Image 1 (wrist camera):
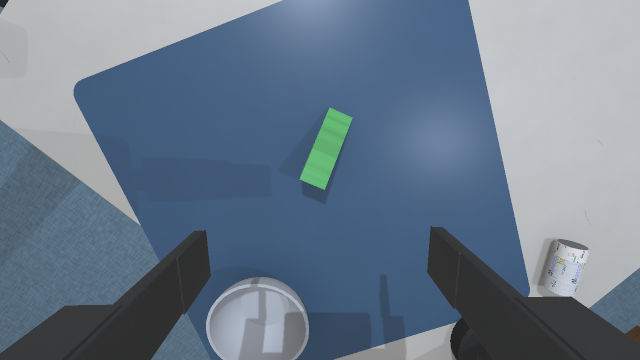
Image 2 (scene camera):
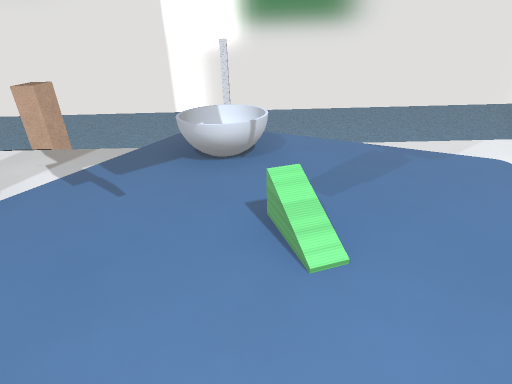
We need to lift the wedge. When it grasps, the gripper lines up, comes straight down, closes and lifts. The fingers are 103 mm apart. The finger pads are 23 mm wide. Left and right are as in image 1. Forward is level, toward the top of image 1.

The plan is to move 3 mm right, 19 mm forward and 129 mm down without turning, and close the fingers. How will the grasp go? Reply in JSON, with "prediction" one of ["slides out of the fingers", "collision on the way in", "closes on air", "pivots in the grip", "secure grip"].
{"prediction": "secure grip"}

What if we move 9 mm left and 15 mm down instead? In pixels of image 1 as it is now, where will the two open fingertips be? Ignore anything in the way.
(201, 239) and (399, 236)

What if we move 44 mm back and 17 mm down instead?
(226, 312) and (410, 308)

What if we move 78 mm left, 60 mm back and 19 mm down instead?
(93, 334) and (272, 330)

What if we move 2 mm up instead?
(206, 255) and (430, 252)
